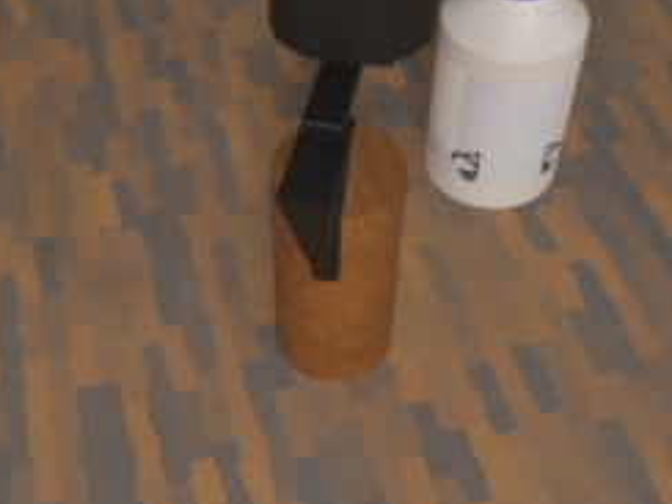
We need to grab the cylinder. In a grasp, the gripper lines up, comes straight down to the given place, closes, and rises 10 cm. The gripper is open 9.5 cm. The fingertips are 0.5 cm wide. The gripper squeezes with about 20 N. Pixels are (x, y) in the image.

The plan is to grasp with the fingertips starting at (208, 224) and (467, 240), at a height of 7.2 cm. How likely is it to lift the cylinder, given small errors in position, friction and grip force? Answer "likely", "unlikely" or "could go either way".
likely
